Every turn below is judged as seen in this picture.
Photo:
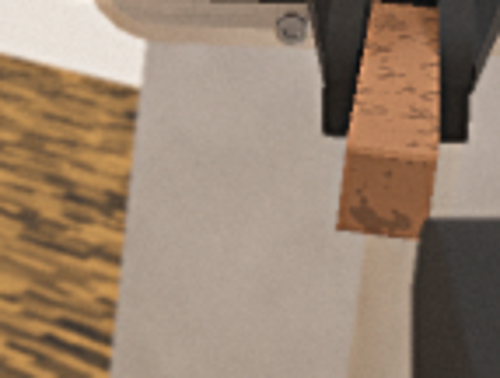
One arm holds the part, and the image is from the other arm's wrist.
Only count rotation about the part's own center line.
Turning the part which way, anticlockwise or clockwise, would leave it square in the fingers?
anticlockwise
